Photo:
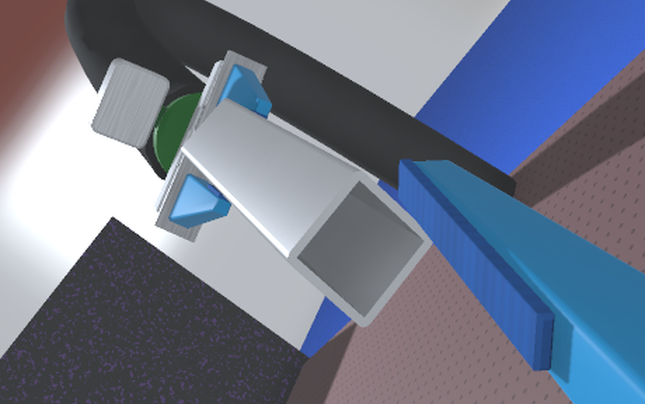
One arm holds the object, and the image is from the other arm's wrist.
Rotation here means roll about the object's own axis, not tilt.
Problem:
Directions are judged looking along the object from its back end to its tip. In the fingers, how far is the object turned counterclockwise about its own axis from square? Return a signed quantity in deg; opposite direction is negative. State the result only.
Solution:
17

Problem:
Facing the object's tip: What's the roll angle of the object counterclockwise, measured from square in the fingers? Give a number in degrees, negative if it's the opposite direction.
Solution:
-17

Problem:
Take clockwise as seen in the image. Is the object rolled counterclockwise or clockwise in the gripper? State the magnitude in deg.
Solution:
Clockwise, 17°
